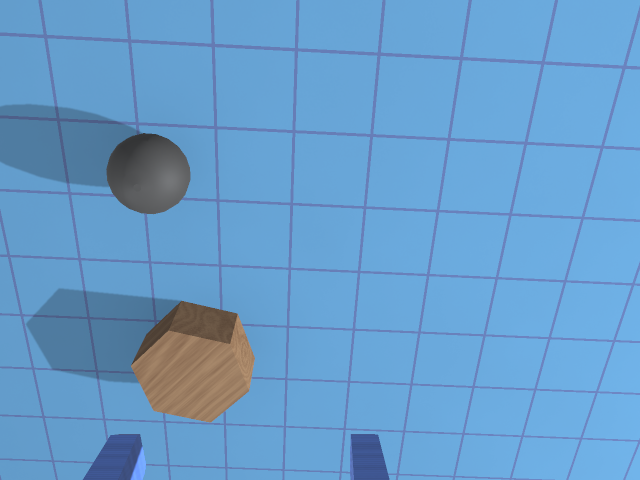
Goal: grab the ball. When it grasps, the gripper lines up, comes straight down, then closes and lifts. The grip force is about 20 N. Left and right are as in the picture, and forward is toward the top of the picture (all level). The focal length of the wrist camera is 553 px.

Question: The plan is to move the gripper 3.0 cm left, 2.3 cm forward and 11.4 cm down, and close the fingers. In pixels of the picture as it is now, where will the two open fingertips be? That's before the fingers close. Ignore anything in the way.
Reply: (142, 202) and (267, 202)

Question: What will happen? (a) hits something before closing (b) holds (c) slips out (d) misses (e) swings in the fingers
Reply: a
